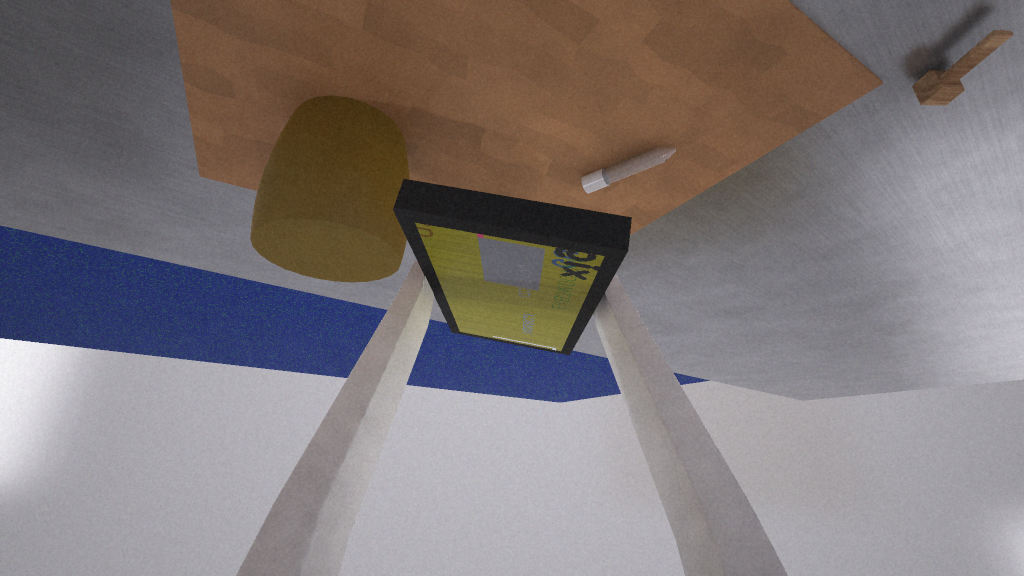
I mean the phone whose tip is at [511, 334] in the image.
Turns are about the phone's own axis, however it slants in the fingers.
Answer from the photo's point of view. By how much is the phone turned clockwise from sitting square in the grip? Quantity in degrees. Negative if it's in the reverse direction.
11
